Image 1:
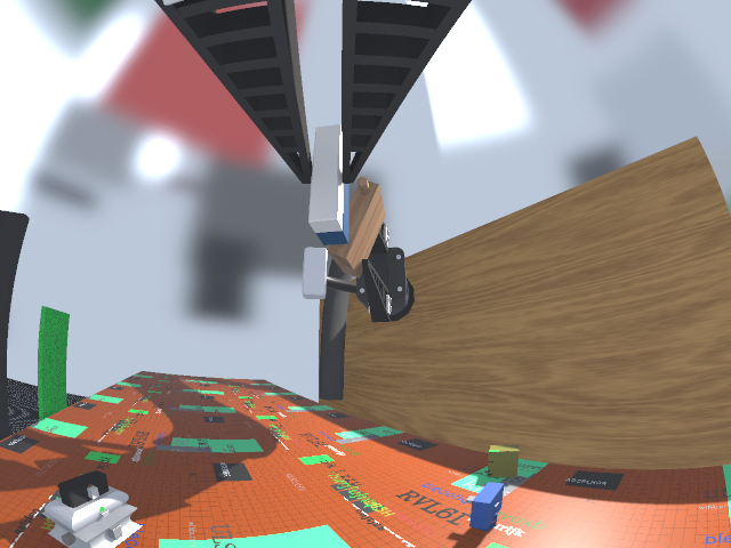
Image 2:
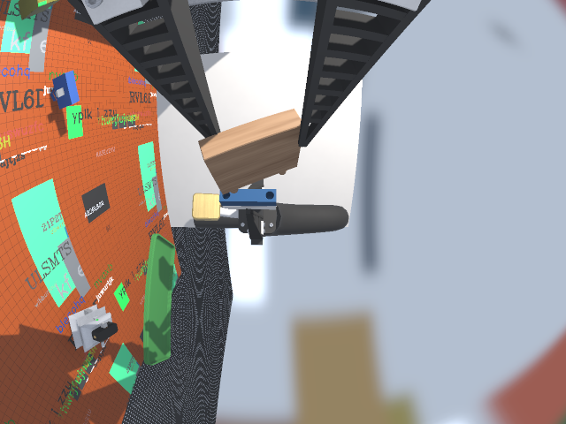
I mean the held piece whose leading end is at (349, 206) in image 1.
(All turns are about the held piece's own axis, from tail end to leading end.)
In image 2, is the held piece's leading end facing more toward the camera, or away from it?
away
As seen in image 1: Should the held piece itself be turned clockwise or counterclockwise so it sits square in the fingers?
counterclockwise
